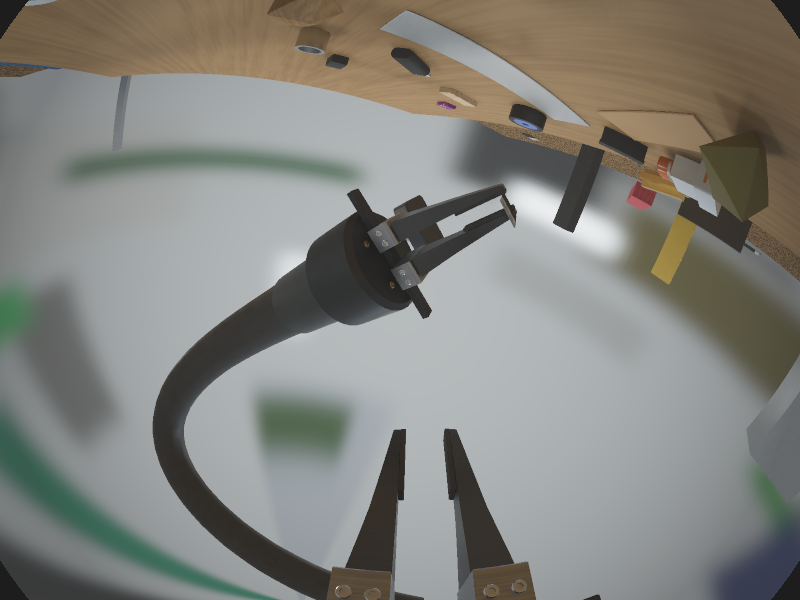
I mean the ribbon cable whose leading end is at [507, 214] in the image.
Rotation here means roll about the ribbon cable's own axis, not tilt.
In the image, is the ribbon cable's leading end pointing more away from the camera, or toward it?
Toward
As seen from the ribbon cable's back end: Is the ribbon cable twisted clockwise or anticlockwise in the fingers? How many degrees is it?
Clockwise, 1.7°
